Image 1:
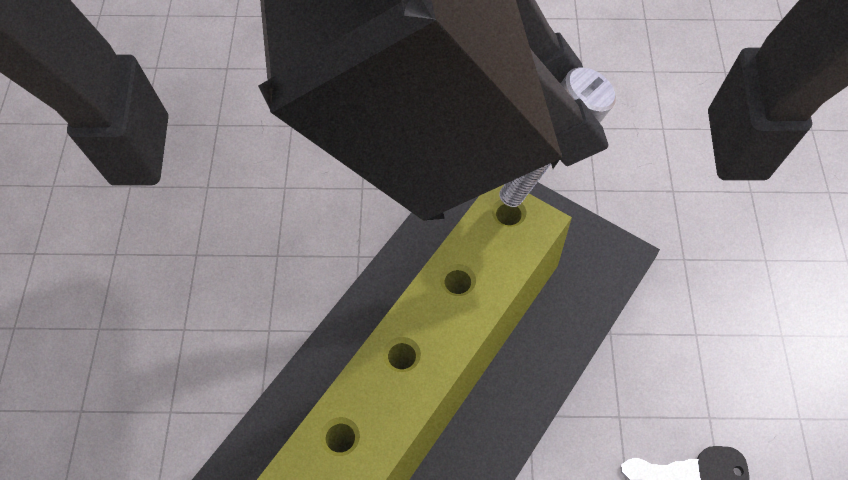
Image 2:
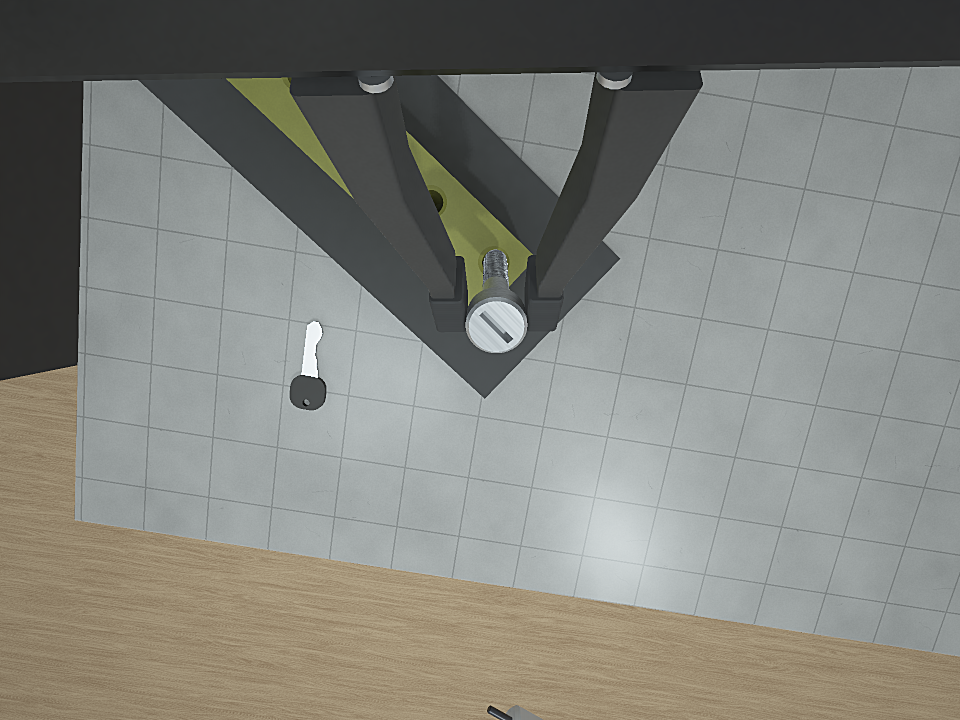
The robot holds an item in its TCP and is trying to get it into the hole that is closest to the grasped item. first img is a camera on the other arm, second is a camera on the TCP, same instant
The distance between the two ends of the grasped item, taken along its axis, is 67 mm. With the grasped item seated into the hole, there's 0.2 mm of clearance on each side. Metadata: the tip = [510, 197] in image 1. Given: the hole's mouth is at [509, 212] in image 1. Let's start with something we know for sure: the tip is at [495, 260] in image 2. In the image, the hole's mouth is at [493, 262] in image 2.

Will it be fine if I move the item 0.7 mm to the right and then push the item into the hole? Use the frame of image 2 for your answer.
Not yet. That move goes the wrong way. Tilt the item's back end 20° toward the top of the picture, pivoting on its tip. Shift the item 0.7 mm to the left. Then guide it straight in.
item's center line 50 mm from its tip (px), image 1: [568, 118]
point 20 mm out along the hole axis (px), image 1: [513, 184]
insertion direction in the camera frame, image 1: [0.00, 0.50, 0.87]
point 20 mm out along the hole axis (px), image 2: [493, 260]
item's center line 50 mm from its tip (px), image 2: [496, 306]
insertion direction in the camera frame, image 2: [0.01, -0.17, 0.99]
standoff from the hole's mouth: 10.1 mm
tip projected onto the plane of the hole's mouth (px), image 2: [495, 261]
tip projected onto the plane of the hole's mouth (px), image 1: [507, 210]
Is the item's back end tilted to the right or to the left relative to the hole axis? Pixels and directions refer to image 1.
right
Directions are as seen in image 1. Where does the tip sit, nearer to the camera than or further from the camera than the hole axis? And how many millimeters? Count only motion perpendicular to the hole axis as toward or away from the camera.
further, 0.5 mm
